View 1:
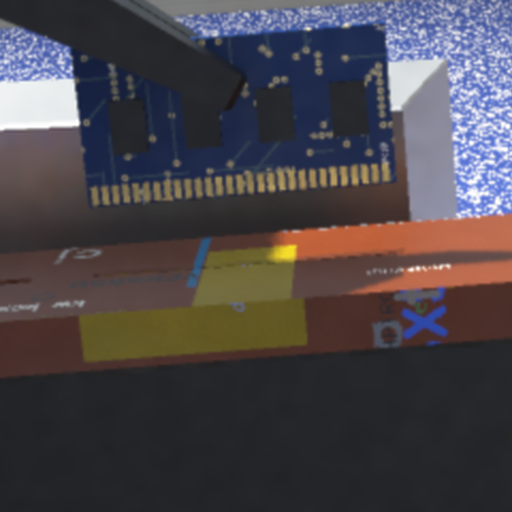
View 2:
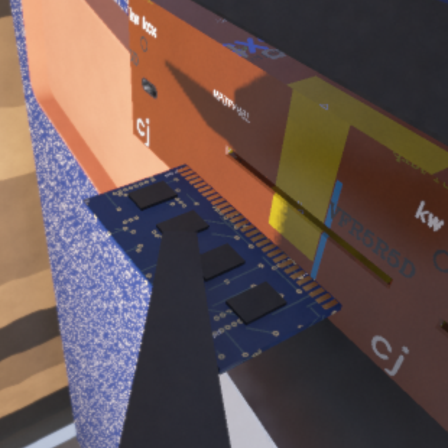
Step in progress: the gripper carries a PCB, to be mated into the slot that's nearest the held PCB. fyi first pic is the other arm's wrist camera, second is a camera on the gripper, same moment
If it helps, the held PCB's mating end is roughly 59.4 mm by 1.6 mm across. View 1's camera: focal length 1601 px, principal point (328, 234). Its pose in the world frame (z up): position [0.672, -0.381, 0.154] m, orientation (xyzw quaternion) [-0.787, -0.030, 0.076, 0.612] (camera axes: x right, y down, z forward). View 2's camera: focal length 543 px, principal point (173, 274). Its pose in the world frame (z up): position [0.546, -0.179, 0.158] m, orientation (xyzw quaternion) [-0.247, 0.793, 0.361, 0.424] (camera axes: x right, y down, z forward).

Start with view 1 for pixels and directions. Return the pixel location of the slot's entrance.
(249, 262)
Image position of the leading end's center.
(242, 194)
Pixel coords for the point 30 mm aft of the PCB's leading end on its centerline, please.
(227, 39)
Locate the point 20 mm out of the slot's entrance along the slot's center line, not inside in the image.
(239, 162)
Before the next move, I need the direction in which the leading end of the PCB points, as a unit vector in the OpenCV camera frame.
[0.08, 0.97, 0.23]
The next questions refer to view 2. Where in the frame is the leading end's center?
(253, 226)
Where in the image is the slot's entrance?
(297, 208)
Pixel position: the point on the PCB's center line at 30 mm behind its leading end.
(144, 273)
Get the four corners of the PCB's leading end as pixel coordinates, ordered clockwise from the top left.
(188, 165), (339, 301), (338, 306), (188, 170)
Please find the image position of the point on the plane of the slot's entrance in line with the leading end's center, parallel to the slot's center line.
(297, 208)
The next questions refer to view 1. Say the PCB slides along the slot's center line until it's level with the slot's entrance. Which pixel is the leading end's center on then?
(249, 262)
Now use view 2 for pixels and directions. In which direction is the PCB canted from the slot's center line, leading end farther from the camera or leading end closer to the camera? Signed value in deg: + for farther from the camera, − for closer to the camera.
-1
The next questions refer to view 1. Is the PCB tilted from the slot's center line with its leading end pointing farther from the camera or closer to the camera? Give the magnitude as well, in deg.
Closer, 1°
